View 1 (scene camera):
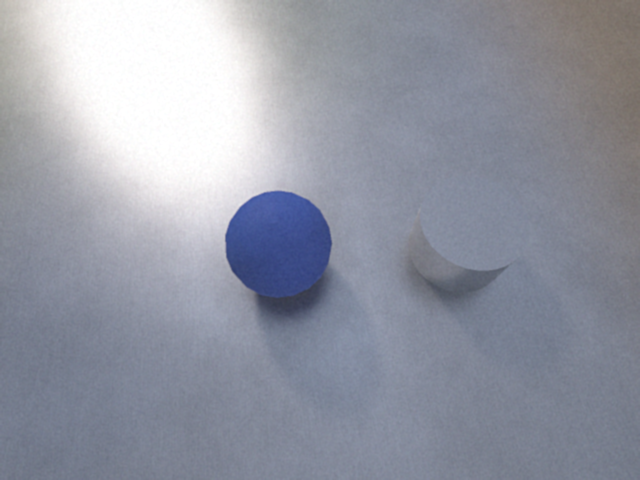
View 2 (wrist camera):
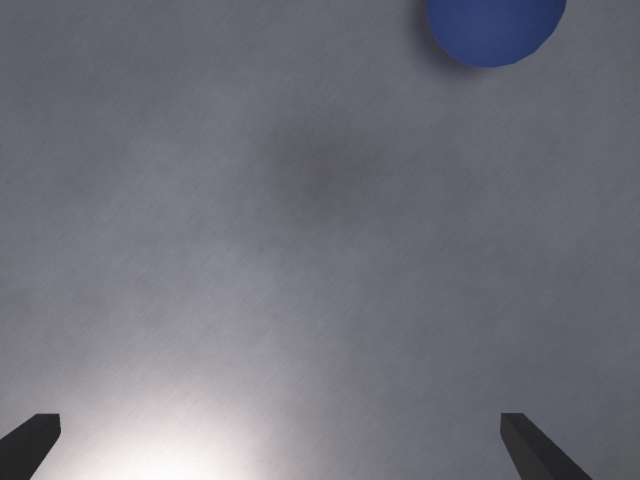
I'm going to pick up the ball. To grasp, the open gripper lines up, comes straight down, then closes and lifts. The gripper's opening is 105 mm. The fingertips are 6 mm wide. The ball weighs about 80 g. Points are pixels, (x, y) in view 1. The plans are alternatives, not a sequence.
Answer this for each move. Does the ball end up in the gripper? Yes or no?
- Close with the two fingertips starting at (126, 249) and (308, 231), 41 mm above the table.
No
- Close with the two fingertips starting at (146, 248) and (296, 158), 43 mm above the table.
No
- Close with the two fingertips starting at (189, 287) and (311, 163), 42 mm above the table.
No
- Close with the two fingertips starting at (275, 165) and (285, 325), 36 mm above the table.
Yes
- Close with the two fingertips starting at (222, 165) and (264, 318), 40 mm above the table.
No
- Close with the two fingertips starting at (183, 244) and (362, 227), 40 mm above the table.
Yes
